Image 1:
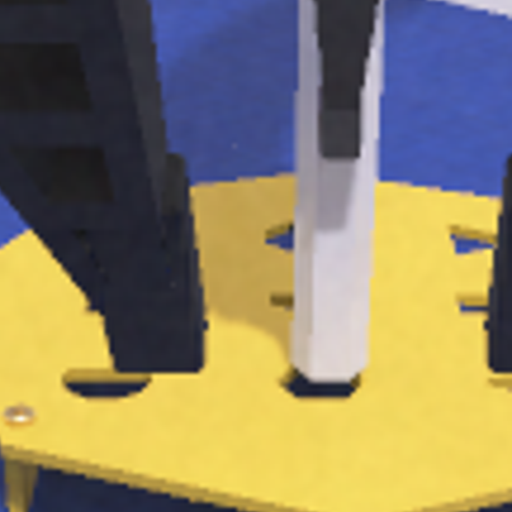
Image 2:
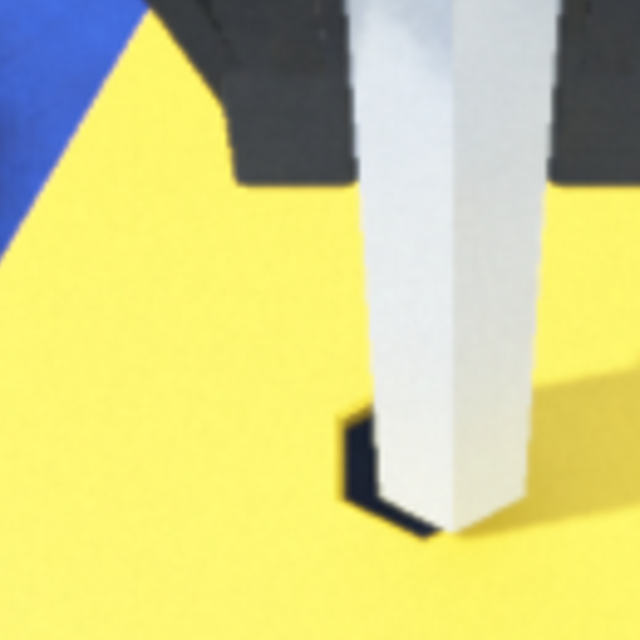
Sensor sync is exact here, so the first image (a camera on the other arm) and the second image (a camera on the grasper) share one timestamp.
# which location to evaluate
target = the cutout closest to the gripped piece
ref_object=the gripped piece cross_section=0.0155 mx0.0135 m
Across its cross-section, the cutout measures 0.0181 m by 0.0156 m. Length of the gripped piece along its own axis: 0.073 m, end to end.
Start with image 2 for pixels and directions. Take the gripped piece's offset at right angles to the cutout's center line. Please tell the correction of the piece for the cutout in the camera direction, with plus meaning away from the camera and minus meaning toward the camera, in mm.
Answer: +2 mm
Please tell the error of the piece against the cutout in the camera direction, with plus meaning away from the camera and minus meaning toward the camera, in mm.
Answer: -2 mm
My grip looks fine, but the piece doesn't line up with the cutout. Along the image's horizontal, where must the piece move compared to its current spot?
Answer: To the left of it.
